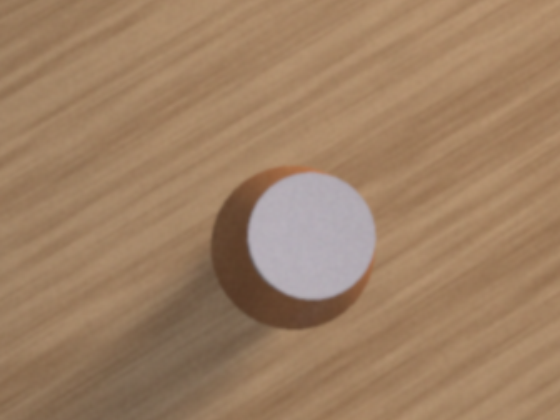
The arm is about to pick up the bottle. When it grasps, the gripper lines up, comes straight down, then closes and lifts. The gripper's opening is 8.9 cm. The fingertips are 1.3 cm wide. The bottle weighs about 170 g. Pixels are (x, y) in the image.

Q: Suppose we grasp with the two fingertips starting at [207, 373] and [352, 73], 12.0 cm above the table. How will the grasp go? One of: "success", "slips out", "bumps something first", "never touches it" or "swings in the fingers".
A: success
